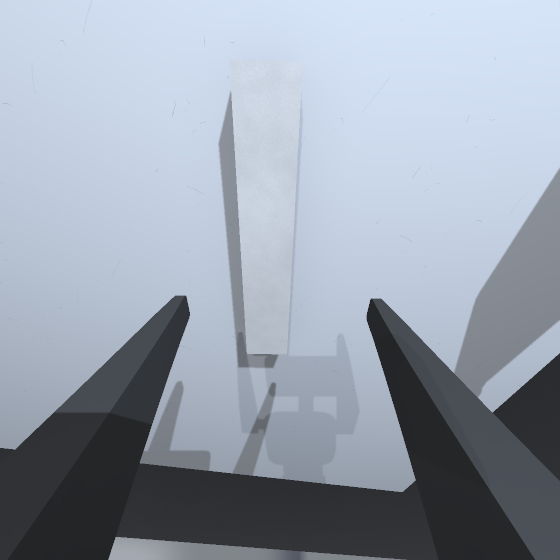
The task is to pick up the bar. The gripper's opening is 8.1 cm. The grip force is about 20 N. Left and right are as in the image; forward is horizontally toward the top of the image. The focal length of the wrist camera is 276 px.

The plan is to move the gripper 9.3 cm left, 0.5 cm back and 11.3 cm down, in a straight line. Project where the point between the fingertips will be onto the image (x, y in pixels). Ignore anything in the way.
[164, 222]

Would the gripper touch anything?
Yes

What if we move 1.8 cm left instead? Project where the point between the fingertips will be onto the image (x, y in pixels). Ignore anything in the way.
[238, 305]

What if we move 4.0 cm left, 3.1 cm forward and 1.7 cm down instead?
[188, 225]
